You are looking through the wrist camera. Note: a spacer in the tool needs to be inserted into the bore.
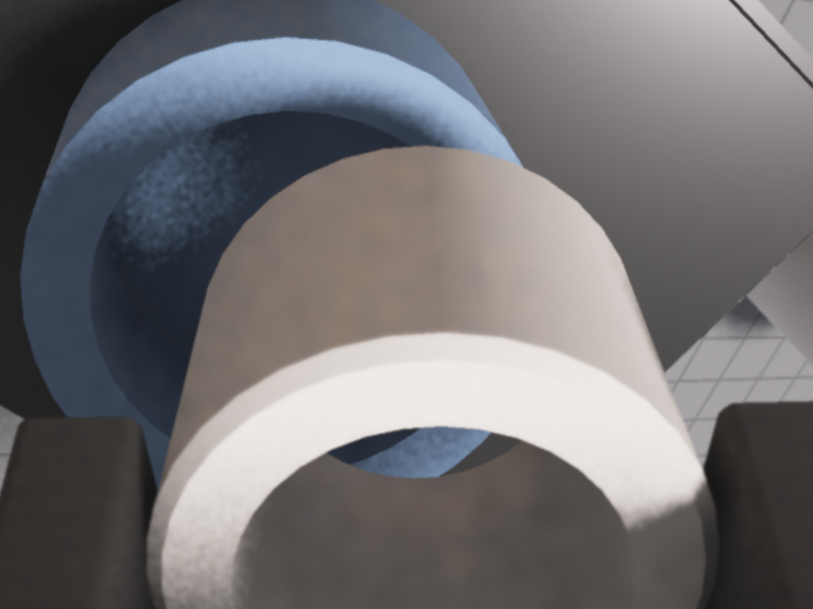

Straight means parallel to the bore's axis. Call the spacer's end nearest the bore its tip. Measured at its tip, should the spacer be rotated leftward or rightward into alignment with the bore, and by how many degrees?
Leftward, 6.2°
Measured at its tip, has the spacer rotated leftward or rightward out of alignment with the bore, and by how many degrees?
Rightward, 6.2°
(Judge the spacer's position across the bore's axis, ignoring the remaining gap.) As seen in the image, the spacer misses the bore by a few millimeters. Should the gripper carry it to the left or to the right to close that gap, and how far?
To the left, 8 mm
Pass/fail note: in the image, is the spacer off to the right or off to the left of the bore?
Off to the right
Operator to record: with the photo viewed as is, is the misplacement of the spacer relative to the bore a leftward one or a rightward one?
Rightward
